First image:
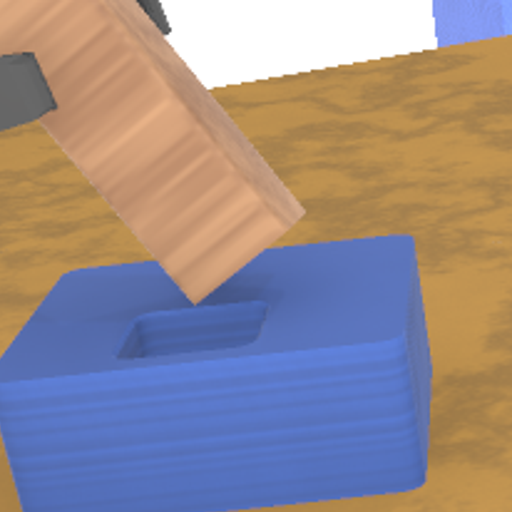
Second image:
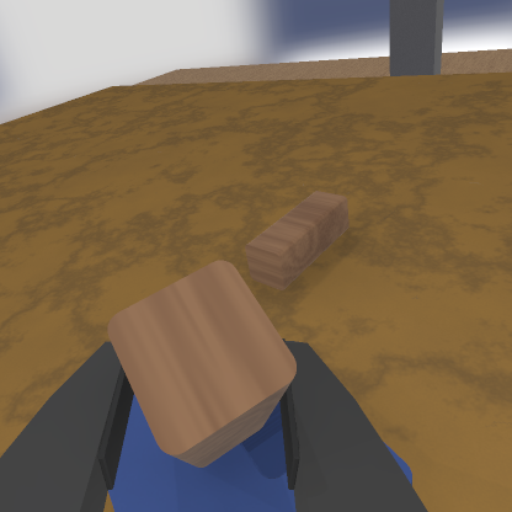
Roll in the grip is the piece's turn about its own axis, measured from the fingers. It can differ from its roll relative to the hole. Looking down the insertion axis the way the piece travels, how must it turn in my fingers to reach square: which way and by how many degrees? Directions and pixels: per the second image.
Clockwise, 31 degrees
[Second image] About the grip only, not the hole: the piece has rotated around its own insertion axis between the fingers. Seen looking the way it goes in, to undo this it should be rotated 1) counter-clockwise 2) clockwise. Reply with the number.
2
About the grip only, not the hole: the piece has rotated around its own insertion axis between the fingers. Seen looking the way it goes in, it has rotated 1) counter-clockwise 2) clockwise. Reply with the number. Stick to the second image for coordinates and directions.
1
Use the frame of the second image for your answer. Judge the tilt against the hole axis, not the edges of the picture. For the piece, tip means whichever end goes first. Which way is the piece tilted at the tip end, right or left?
Left
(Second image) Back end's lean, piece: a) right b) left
a
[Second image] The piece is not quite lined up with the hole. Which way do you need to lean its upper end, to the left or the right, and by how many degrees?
To the left, 4°
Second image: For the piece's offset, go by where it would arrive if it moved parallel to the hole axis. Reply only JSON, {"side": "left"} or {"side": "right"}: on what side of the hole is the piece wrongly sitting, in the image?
{"side": "left"}
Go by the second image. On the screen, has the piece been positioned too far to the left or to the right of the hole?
It has been positioned too far to the left.
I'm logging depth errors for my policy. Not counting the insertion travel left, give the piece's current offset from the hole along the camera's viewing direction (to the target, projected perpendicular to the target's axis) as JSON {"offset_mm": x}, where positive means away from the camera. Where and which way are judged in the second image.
{"offset_mm": 4.2}
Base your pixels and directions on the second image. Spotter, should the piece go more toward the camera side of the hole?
Yes
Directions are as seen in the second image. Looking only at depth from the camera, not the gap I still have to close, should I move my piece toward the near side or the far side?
Toward the near side.
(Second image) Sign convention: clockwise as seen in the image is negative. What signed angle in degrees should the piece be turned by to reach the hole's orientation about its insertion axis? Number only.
2
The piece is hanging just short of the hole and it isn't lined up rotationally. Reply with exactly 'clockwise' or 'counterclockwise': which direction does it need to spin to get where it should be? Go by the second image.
counterclockwise
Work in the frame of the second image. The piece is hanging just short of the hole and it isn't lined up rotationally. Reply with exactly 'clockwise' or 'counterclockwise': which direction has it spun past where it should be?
clockwise
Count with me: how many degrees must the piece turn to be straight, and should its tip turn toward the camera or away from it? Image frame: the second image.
32 degrees, toward the camera.
